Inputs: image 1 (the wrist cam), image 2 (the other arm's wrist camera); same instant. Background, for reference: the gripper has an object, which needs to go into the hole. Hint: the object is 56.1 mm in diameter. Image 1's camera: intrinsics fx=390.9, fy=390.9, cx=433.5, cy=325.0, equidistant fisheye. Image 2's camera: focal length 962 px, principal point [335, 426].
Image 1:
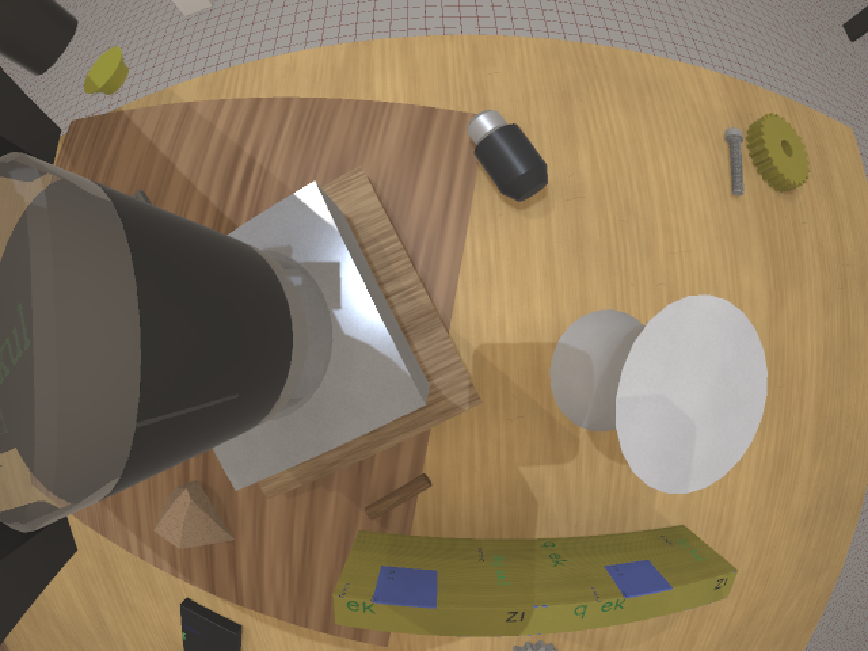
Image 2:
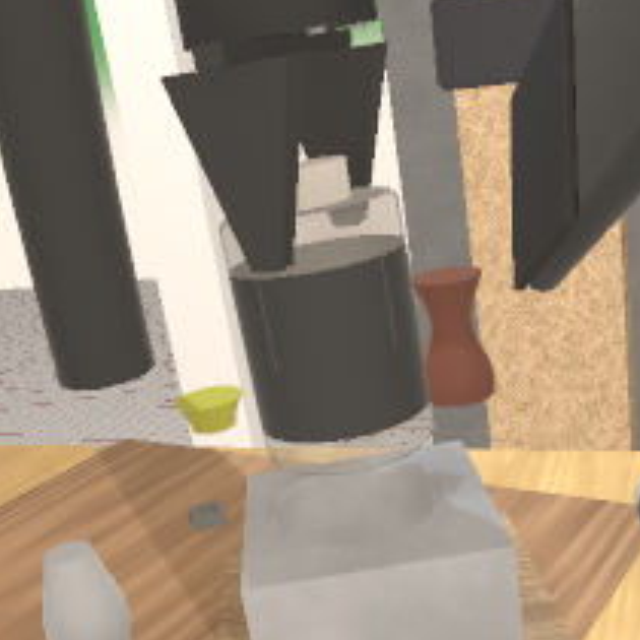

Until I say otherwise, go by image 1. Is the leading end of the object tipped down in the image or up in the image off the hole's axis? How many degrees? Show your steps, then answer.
Leading end at [226, 336]
50 mm back along its center line: [96, 340]
If it were straight, that would be at [101, 343]
The difference has a component of 3.1 px up in the image
At about 5.24 px/mm, that's 3.1 / 5.24 = 0.6 mm
Its rear end leans asin(0.6 / 50) = 1° that way, so its leading end points down in the image
Answer: 1° down

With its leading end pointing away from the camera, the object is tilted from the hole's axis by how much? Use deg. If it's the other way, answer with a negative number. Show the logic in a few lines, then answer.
Leading end at [226, 336]
50 mm back along its center line: [96, 340]
If it were straight, that would be at [101, 343]
The difference has a component of 4.9 px farther from the camera
At about 2.94 px/mm, that's 4.9 / 2.94 = 1.7 mm
Its rear end leans asin(1.7 / 50) = 2° that way, so its leading end points closer to the camera
Answer: -2

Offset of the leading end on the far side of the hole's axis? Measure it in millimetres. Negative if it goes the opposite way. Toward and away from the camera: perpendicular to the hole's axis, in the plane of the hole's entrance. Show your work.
Image 1: leading end at [226, 336], hole at [251, 335]
Image 2: leading end at [351, 443], hole at [353, 501]
Let g be the gap along the axis, d the offset away from image 1's camera, and s the offset downward in image 1
s ≈ -0.1 mm
In image 1 it looks 7.9 mm out along the axis: 0.47 g + 0.88 d = 7.9
In image 2 it looks 19.3 mm out along the axis: 0.9 g + 0.17 d - 0.39 s = 19.3
Solving: g = 21.9 mm, d = -2.7 mm
Answer: -2.7
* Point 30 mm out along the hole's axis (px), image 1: [203, 338]
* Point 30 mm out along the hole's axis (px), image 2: [340, 420]
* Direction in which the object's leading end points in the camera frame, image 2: [0.18, 0.93, 0.33]
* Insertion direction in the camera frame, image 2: [0.15, 0.92, 0.36]
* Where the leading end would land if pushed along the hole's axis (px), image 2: [360, 501]
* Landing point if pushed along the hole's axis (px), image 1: [257, 335]
